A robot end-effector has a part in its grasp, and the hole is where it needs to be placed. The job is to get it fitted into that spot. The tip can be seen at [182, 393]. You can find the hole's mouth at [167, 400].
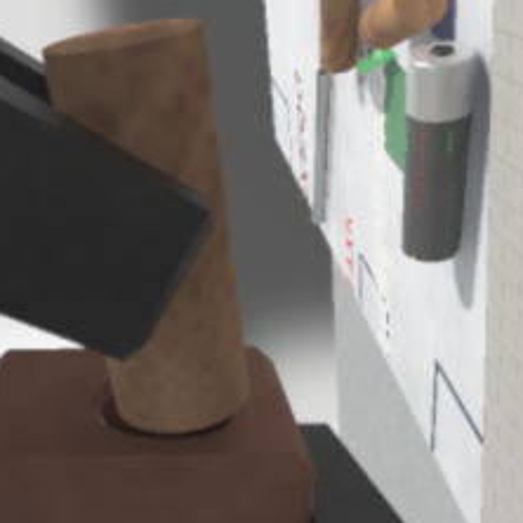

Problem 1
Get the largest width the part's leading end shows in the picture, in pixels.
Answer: 134
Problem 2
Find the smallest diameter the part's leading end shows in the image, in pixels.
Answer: 70
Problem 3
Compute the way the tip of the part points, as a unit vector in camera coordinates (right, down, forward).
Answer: [0.16, 0.89, 0.43]
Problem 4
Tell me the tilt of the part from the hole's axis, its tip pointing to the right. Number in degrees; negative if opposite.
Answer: 9
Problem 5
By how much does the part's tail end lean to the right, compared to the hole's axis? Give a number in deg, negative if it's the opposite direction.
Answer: -9
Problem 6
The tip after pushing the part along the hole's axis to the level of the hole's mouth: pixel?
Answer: [181, 421]
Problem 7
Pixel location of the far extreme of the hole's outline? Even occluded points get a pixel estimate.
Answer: [168, 372]
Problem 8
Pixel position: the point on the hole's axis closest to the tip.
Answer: [167, 373]
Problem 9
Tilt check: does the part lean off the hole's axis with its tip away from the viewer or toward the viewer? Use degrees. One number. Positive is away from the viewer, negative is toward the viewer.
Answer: 5
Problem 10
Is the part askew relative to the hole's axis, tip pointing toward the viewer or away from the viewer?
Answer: Away
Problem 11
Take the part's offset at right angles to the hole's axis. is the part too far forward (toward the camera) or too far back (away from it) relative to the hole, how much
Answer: too far forward, 5 mm
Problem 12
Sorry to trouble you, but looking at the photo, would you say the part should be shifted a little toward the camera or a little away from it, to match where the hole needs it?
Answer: away
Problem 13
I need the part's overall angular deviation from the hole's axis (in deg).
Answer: 10
